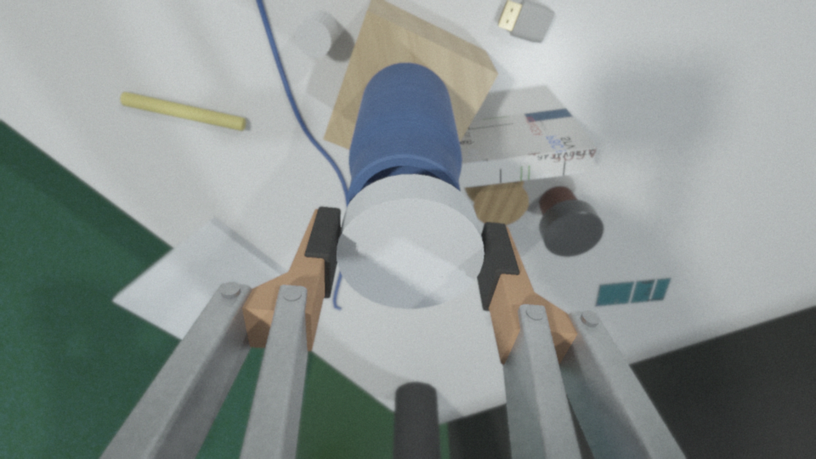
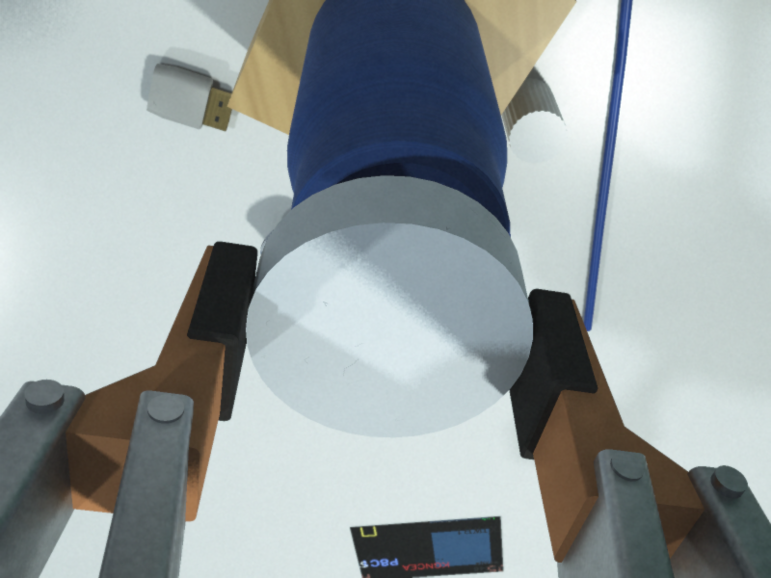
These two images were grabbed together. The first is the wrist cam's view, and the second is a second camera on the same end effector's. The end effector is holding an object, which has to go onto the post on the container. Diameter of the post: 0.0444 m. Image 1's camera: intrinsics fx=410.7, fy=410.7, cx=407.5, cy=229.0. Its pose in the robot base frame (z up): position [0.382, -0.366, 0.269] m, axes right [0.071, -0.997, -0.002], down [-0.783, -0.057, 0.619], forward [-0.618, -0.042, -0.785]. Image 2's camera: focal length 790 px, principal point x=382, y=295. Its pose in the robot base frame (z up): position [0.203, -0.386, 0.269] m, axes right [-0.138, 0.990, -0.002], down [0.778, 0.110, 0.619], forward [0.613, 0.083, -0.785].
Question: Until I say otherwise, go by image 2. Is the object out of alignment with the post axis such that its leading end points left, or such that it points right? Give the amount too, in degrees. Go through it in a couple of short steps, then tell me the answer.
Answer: Leading end at x=389, y=290
10 mm back along its center line: x=389, y=326
If it were straight, that would be at x=389, y=325
The difference has a component of 0.5 px left
At about 5.79 px/mm, that's 0.5 / 5.79 = 0.1 mm
Its back end leans asin(0.1 / 10) = 1° that way, so its leading end points right
Answer: 1° right
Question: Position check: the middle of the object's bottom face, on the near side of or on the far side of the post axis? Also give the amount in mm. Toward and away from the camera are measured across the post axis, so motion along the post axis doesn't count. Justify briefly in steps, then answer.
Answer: Image 2: leading end at x=389, y=290, post at x=399, y=244
Image 1: leading end at x=409, y=233, post at x=404, y=207
Let g be the gap along the axis, d the offset away from image 2's camera, and s the offset to the right in image 2
s ≈ -2.0 mm
In image 2 it looks 8.3 mm out along the axis: 0.57 g + 0.82 d + 0.01 s = 8.3
In image 1 it looks 9.2 mm out along the axis: 0.58 g - 0.81 d + 0.09 s = 9.2
Solving: g = 15.4 mm, d = -0.6 mm
Answer: 0.6 mm to the near side
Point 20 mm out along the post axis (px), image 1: x=404, y=240
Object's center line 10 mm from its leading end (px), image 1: x=410, y=251
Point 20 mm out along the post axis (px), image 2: x=400, y=307
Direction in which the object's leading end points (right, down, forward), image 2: [0.01, -0.63, 0.78]
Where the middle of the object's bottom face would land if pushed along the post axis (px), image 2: x=389, y=242
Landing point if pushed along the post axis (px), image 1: x=409, y=207
